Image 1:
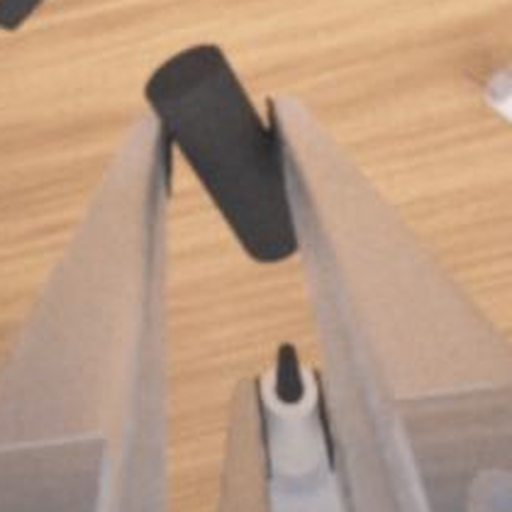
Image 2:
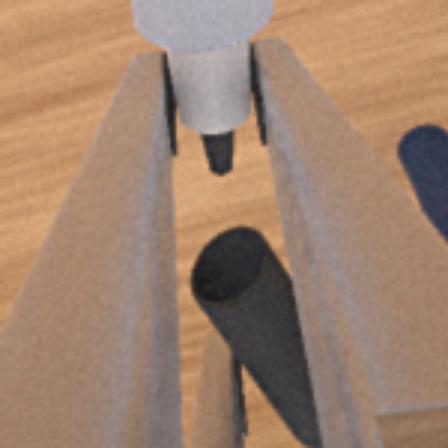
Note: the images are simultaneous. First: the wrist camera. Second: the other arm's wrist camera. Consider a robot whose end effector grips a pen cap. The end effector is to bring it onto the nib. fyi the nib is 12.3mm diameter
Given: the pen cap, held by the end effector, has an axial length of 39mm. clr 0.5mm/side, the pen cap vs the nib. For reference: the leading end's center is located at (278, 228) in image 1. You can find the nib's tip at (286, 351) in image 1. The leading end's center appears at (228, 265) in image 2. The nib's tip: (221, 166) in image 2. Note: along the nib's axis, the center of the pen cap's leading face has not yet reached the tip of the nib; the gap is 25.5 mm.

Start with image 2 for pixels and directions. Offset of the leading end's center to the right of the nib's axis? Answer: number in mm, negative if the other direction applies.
-0.7

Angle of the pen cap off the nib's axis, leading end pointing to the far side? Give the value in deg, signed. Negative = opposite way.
0

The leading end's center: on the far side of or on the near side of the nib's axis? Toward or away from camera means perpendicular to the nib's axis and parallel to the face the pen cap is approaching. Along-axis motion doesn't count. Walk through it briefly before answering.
Image 2: leading end at (228, 265), nib at (221, 166)
Image 1: leading end at (278, 228), nib at (286, 351)
Let g be the gap along the axis, d the offset away from image 2's camera, and s the offset to the right in image 2
s ≈ -0.7 mm
In image 2 it looks 15.4 mm out along the axis: 0.75 g - 0.67 d = 15.4
In image 1 it looks 19.6 mm out along the axis: 0.6 g + 0.8 d - 0.08 s = 19.6
Solving: g = 25.4 mm, d = 5.4 mm
=> Far side

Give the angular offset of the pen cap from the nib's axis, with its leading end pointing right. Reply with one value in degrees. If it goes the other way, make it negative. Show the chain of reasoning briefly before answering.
Leading end at (228, 265)
30 mm back along its center line: (302, 372)
If it were straight, that would be at (242, 389)
The difference has a component of 61.0 px right
At about 5.43 px/mm, that's 61.0 / 5.43 = 11.2 mm
Its back end leans asin(11.2 / 30) = 22° that way, so its leading end points left
=> -22
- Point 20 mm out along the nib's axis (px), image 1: (281, 274)
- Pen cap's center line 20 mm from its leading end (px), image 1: (232, 152)
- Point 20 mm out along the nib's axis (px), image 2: (232, 266)
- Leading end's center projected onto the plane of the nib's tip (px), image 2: (214, 143)
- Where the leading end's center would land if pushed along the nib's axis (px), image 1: (285, 325)
